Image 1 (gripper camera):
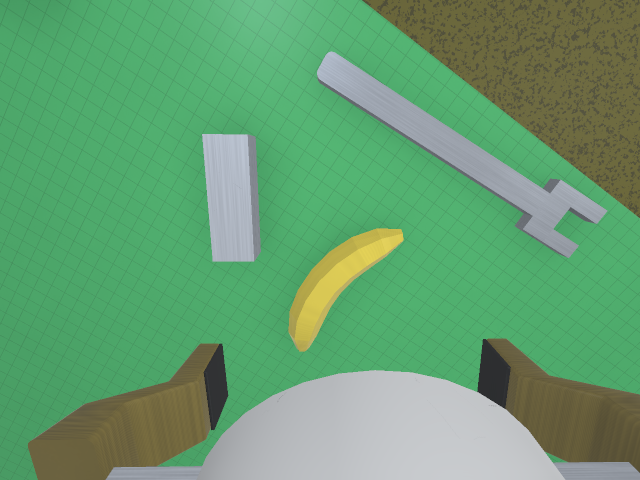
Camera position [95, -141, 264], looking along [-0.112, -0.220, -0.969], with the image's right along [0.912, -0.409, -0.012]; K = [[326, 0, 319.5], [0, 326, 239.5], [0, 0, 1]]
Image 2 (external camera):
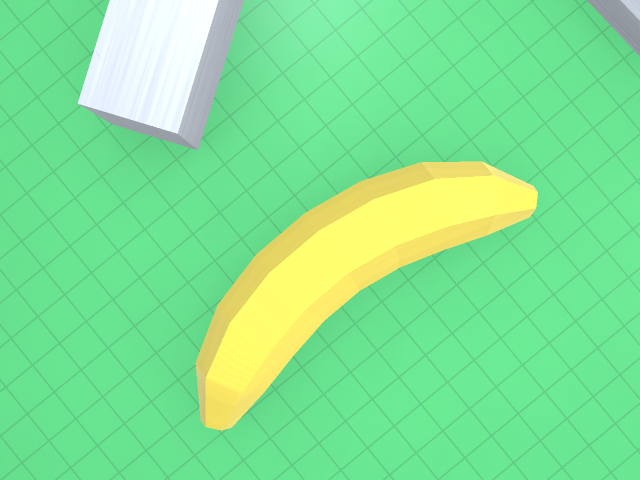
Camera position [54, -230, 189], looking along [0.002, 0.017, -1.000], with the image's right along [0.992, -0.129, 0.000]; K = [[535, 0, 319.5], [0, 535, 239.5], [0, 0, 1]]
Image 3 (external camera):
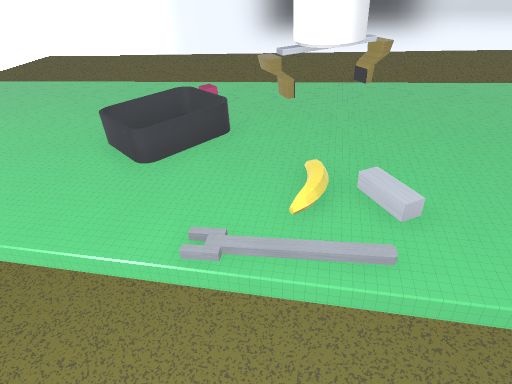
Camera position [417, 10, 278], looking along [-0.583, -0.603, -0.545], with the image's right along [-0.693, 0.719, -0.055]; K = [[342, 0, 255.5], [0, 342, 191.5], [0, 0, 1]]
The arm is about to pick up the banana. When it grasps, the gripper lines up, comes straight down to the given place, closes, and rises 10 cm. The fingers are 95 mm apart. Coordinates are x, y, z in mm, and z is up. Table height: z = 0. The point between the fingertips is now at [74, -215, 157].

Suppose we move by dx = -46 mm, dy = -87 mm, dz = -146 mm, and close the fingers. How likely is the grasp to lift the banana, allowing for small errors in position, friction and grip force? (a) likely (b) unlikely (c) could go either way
b

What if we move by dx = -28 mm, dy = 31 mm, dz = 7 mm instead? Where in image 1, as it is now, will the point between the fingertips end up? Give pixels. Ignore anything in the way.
[242, 337]

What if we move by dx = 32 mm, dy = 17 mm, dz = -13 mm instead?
[408, 282]

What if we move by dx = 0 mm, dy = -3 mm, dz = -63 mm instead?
[345, 303]

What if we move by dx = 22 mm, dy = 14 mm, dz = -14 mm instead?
[386, 298]

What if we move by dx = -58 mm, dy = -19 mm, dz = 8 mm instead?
[232, 472]

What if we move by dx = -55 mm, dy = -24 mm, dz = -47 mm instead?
[268, 384]

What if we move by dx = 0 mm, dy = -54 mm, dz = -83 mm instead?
[373, 355]

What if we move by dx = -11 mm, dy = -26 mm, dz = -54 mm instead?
[343, 352]
